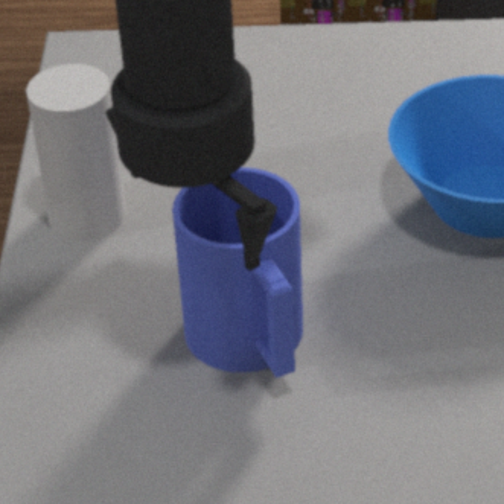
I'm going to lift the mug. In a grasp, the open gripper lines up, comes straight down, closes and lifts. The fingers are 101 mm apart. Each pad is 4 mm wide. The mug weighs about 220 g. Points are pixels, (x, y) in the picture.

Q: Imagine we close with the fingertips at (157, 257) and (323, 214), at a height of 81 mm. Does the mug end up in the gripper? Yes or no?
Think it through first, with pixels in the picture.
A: Way in: clear.
The fingers overlap it by 17 mm from their tips.
Width at the pads: 71 mm
Once gripped, the pads press on it head-on.
Weight: about 220 g
Center of mass: (244, 284), 1 mm horizontally from the middle of where it's gripped
The pads can hold that.
Answer: Yes
